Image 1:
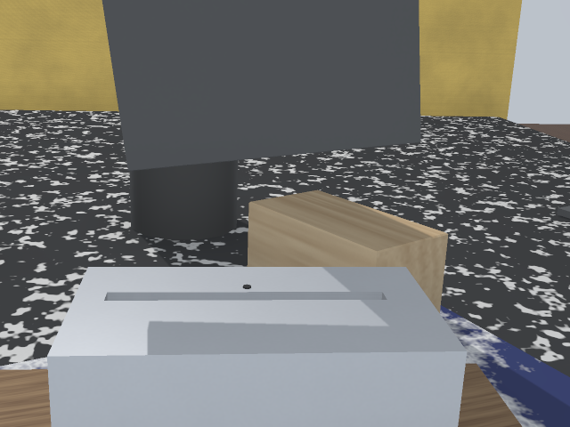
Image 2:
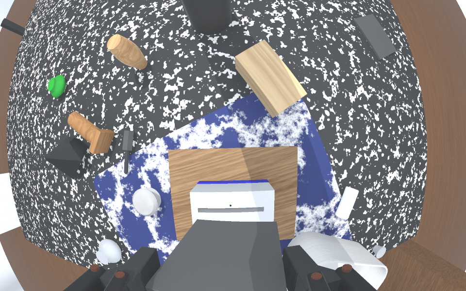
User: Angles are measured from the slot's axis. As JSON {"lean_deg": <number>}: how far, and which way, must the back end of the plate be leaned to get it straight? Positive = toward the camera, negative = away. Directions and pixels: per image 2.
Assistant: {"lean_deg": 2}

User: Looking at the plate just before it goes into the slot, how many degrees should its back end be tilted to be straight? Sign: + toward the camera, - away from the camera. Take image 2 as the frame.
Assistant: +2°

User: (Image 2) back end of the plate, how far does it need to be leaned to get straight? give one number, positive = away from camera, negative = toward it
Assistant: -2°

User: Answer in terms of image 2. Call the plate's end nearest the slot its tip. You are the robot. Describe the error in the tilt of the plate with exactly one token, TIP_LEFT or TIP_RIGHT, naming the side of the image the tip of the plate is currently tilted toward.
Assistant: TIP_RIGHT

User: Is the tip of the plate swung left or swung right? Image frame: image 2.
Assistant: It's swung right.

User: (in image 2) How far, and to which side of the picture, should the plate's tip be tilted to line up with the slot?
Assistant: 7° to the left

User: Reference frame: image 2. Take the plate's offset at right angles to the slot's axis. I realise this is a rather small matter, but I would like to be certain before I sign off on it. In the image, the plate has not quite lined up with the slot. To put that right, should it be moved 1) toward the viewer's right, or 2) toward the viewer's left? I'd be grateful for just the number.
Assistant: 2

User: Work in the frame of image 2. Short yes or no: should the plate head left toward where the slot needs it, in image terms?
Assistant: Yes

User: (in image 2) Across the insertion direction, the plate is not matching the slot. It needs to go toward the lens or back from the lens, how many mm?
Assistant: Back from the lens, 1.7 mm.
